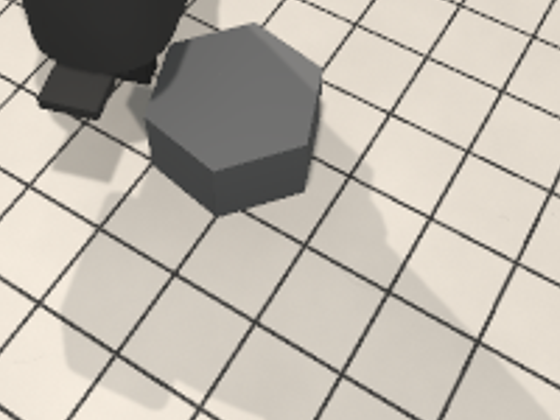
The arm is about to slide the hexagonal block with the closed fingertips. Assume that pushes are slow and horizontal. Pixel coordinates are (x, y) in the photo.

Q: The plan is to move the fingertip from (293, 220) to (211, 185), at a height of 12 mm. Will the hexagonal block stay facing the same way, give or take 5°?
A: No.

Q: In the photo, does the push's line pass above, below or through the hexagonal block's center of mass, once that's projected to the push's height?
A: Below it

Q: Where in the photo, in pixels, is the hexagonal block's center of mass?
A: (236, 117)
